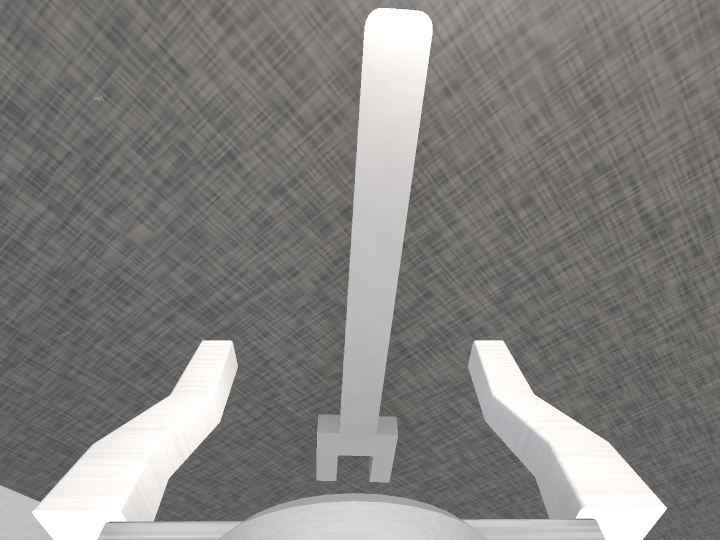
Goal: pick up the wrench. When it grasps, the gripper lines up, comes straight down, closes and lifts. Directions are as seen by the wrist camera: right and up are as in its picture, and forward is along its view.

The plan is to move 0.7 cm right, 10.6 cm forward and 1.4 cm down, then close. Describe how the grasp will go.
It's held firmly, and lifts cleanly.

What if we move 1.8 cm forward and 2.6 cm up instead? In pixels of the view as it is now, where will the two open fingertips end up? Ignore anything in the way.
(250, 272) and (457, 273)

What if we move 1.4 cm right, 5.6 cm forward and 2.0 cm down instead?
(305, 373) and (468, 373)

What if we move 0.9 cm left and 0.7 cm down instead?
(205, 378) and (440, 377)

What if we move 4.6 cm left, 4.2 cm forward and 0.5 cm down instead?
(156, 344) and (334, 344)
